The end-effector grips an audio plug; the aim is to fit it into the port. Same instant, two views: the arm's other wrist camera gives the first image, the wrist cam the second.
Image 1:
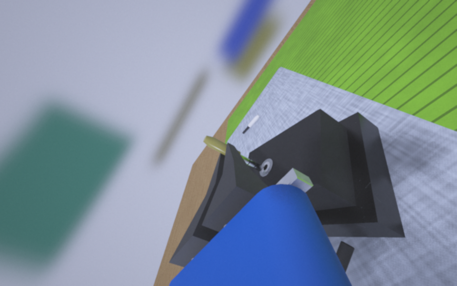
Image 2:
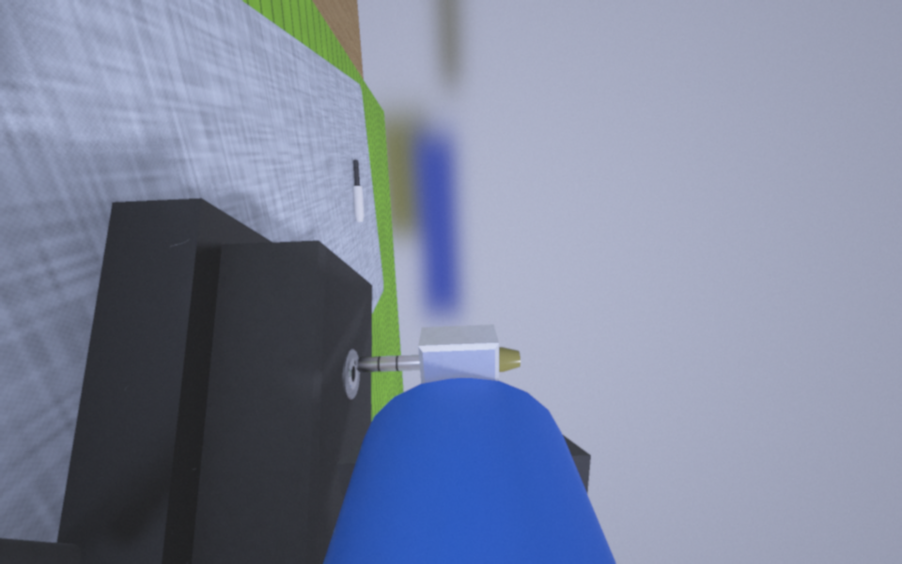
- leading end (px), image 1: [261, 168]
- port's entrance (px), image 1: [265, 167]
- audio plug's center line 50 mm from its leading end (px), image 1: [220, 147]
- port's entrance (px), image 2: [353, 373]
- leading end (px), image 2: [357, 364]
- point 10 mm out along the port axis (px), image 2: [376, 372]
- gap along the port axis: 2.2 mm
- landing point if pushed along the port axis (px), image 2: [352, 365]
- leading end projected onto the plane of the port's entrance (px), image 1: [263, 169]
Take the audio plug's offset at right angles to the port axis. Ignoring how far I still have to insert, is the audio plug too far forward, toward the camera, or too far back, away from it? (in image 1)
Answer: It's too far back.
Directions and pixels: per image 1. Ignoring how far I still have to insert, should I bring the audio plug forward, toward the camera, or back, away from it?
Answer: I should bring it forward.
